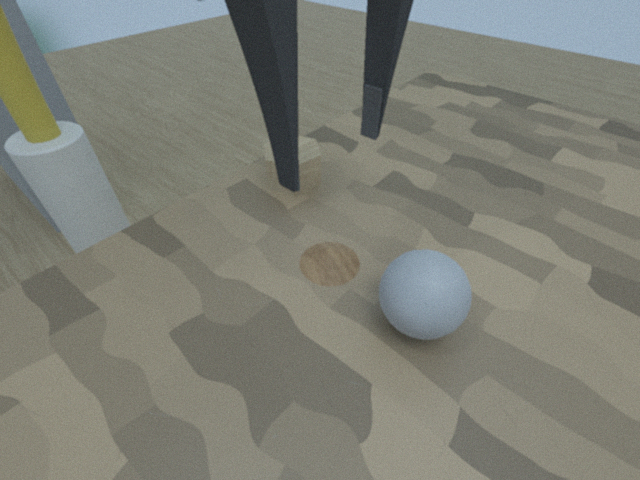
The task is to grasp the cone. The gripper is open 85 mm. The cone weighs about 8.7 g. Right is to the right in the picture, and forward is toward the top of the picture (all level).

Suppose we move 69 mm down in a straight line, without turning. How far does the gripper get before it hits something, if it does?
All the way
